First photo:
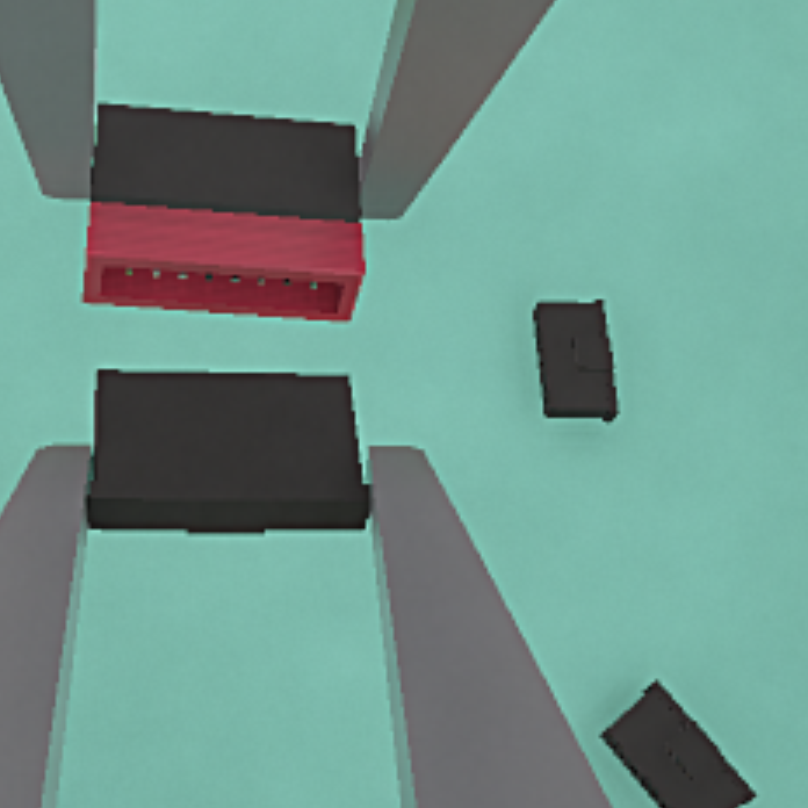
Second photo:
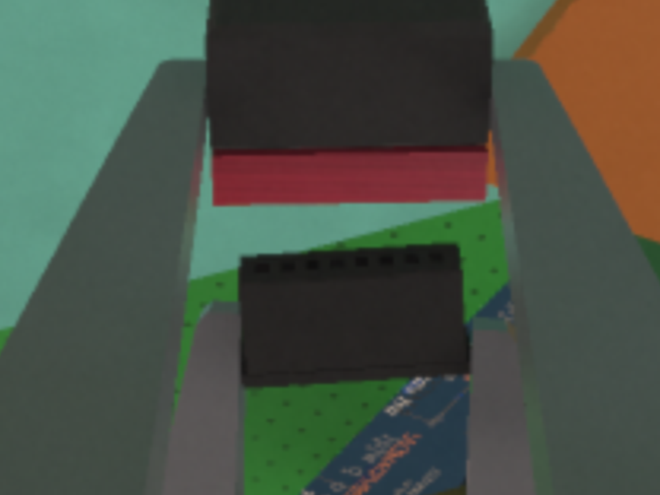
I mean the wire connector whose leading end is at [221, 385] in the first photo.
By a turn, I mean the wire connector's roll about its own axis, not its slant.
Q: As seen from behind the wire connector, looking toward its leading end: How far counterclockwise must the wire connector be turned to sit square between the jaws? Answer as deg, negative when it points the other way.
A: 6.5
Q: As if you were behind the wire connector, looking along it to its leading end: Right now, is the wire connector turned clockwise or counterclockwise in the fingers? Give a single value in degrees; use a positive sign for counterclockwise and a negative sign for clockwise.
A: -6.5
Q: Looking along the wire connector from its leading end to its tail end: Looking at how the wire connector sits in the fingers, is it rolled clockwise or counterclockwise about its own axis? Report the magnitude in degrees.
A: Counterclockwise, 6.5°
